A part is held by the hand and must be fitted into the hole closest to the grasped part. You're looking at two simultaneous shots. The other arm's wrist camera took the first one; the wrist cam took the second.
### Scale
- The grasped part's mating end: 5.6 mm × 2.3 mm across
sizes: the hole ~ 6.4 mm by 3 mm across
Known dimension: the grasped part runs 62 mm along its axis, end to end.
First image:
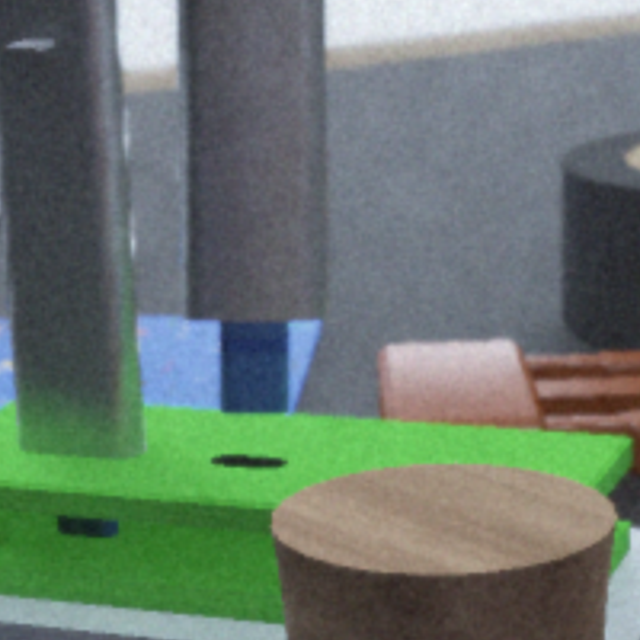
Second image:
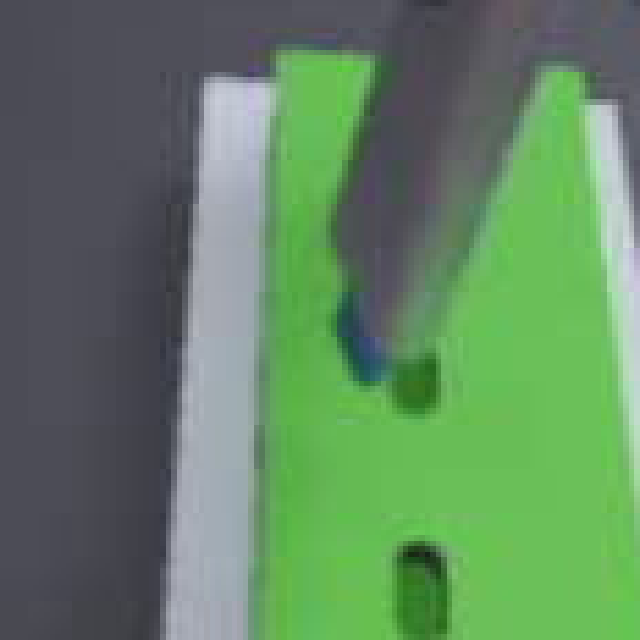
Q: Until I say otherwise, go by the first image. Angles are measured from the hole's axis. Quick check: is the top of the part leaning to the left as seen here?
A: No.
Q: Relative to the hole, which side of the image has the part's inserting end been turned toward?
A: Left
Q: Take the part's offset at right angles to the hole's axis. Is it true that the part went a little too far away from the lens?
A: No
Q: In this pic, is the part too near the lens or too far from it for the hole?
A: Too near
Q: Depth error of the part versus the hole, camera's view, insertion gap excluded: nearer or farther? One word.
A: nearer
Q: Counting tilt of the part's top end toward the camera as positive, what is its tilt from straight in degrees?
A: -5.1°
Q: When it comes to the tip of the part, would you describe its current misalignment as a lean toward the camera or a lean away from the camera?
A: Toward
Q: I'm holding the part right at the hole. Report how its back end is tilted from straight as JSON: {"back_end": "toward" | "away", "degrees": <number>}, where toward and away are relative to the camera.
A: {"back_end": "away", "degrees": 5.1}
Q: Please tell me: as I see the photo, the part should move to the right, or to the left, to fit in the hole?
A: To the left
